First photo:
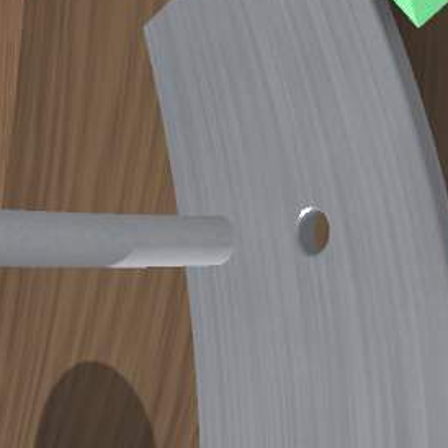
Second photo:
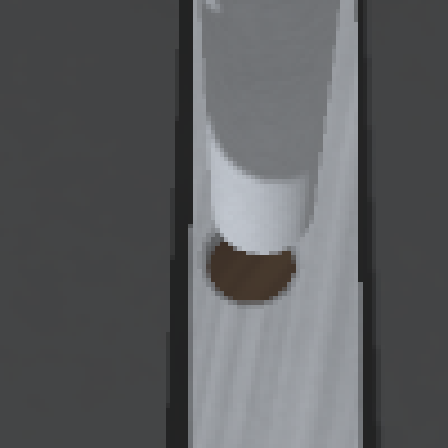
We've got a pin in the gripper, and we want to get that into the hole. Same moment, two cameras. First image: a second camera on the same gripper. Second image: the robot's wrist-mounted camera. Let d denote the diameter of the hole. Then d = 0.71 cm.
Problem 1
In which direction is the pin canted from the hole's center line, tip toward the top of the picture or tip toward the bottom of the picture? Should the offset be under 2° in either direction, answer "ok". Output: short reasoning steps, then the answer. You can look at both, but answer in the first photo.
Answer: Tip at [221, 240]
30 mm back along its center line: [38, 239]
If it were straight, that would be at [38, 242]
The difference has a component of 3.3 px toward the top of the picture
At about 8.19 px/mm, that's 3.3 / 8.19 = 0.4 mm
Its rear end leans asin(0.4 / 30) = 1° that way, so its tip points toward the bottom of the picture
Answer: ok

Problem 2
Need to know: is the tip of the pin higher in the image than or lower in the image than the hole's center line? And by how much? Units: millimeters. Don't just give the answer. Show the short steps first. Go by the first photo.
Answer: Tip at [221, 240], hole at [311, 231]
Gap along the axis ≈ 21.5 mm
Pushed straight in, it lands at [317, 235]
Its miss has a component of 4.3 px toward the bottom of the picture
Scale that way ≈ 6.41 px/mm
Offset = 4.3 / 6.41 = 0.7 mm
Answer: 0.7 mm lower

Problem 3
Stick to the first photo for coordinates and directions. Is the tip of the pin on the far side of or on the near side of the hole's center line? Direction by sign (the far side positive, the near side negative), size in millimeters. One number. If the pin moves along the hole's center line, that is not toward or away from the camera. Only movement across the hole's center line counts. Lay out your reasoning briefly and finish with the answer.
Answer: The first photo: tip at [221, 240], hole at [311, 231]
The second photo: tip at [262, 208], hole at [250, 258]
Let g be the gap along the axis, d the offset away from the first photo's camera, and s the offset downward in the first photo
s ≈ 0.7 mm
In the first photo it looks 13.2 mm out along the axis: 0.66 g + 0.75 d = 13.2
In the second photo it looks 0.9 mm across the axis (right is positive): -0.9 d - 0.44 s = 0.9
Solving: g = 21.5 mm, d = -1.3 mm
Answer: -1.3

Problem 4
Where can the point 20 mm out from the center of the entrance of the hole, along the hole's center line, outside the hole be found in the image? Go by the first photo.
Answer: [223, 235]

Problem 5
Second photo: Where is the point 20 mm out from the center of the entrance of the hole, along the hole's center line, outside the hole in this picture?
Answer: [248, 197]

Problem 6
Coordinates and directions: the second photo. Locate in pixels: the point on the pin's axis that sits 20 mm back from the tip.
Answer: [265, 124]

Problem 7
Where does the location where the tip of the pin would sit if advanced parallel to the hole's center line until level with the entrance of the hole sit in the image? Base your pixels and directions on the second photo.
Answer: [263, 273]
